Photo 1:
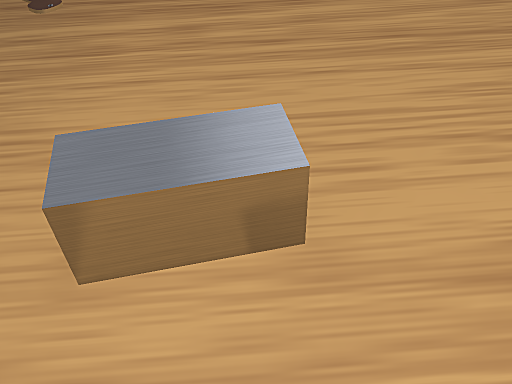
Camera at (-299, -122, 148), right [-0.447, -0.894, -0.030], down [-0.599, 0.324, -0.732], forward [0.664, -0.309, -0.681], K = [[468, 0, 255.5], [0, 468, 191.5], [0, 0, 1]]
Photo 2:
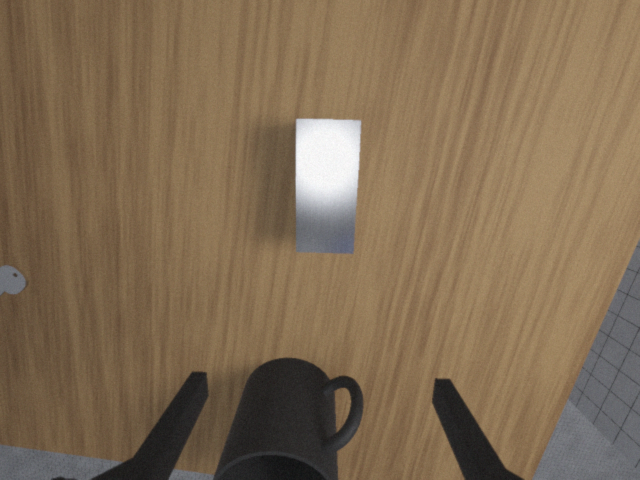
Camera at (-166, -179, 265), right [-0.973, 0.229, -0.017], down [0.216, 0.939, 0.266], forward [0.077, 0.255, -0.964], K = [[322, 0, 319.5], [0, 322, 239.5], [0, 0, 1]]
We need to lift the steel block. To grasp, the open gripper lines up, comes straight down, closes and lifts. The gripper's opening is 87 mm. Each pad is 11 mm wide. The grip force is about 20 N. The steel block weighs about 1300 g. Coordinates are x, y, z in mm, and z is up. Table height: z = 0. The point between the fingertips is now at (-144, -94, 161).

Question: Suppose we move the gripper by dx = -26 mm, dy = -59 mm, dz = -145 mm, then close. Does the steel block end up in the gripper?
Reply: Yes.

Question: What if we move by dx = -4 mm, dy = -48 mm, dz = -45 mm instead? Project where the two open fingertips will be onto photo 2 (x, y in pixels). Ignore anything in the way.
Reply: (217, 236) and (398, 240)

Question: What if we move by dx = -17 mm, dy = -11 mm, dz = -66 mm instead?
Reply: (270, 283) and (423, 286)

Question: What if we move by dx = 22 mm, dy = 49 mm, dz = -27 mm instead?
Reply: (215, 434) and (386, 439)

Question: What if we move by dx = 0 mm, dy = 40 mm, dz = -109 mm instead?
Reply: (276, 326) and (393, 329)

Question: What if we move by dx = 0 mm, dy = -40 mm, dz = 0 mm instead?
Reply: (171, 290) and (417, 296)

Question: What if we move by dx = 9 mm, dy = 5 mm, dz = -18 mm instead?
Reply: (205, 369) and (401, 375)

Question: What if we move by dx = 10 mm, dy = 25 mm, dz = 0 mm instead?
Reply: (204, 438) and (417, 444)
